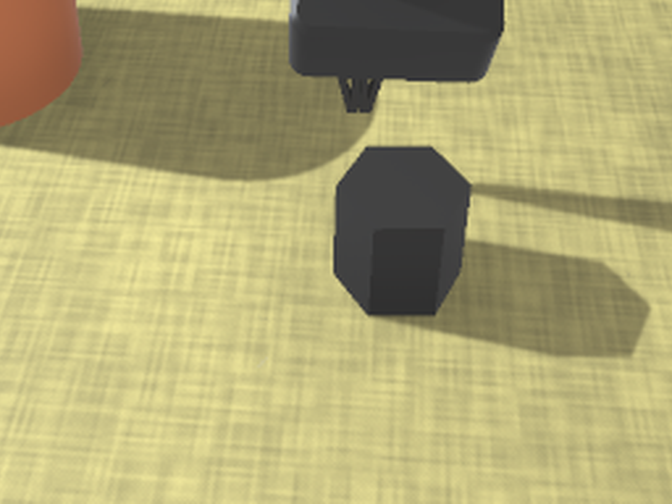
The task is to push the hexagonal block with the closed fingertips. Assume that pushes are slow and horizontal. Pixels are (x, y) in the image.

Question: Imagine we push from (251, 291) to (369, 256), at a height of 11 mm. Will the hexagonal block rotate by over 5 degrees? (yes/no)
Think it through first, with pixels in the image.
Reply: In the image, it goes mostly right.
The center of mass is at (400, 230). Projected to the push's height, it's at (398, 247).
The push's line passes through the center of mass.
Pushing right, through the center of mass, slides it with almost no turn.
Answer: no
